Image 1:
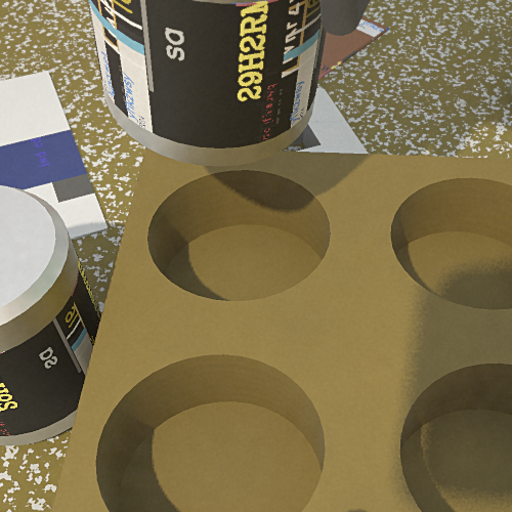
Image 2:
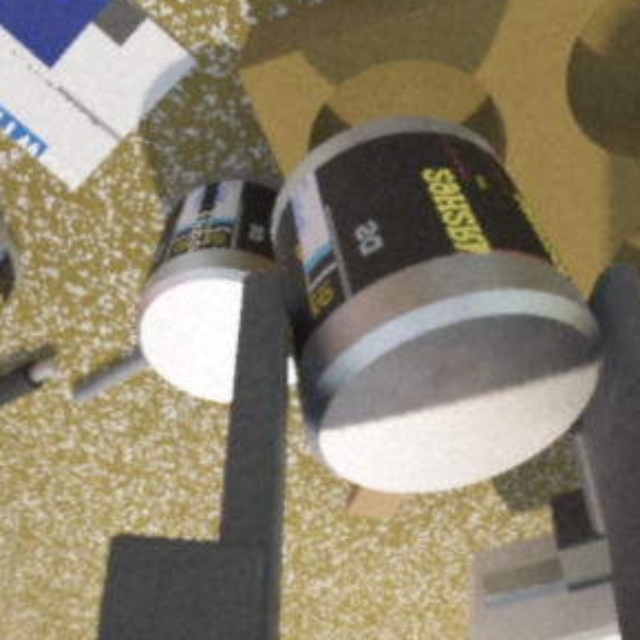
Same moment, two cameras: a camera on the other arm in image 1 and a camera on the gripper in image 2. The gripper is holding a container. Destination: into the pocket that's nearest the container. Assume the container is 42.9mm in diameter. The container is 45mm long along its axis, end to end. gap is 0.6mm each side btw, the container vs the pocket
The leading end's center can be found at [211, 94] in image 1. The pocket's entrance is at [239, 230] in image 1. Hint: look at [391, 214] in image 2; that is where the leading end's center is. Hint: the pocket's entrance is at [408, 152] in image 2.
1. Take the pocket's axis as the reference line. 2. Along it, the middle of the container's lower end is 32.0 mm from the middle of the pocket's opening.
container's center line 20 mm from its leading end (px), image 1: [211, 7]
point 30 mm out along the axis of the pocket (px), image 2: [422, 231]
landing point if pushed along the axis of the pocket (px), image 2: [381, 130]

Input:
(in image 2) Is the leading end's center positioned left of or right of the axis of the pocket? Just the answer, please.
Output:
left

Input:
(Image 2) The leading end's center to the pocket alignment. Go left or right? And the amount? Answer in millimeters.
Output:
right, 5.1 mm

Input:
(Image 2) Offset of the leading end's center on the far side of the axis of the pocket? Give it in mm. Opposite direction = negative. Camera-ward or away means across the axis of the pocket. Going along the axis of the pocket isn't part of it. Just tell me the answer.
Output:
-6.4

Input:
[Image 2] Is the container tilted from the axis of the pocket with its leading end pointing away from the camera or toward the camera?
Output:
toward

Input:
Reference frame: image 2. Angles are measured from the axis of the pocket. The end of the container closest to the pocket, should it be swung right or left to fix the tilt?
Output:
It should be swung right.
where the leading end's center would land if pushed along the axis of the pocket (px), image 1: [226, 209]
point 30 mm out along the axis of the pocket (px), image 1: [227, 125]
